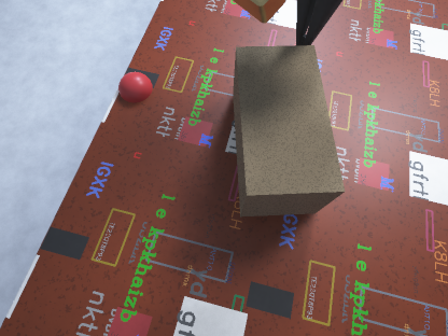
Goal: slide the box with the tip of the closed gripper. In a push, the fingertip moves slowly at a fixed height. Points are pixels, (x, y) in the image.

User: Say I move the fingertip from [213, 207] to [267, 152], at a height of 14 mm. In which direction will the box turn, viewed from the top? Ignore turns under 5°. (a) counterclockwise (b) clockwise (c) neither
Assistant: a
